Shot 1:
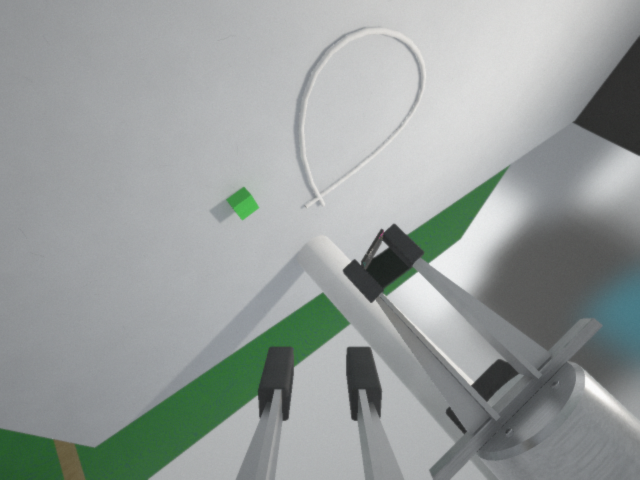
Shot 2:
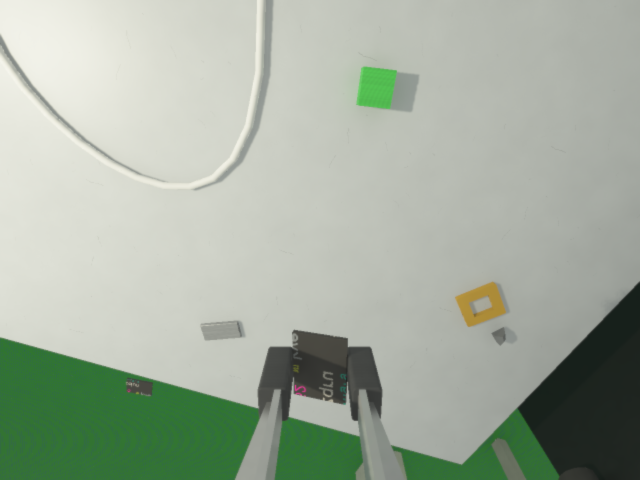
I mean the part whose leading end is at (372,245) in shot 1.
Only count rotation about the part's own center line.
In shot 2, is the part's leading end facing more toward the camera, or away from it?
Away
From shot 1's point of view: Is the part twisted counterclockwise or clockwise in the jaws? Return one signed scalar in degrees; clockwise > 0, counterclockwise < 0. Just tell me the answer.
-16.2
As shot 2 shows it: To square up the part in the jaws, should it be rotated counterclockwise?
Yes
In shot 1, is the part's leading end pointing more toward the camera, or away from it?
Toward
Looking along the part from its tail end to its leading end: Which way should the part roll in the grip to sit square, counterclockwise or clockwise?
Counterclockwise
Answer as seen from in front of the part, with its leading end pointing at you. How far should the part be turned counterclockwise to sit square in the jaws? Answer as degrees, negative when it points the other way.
-16.2
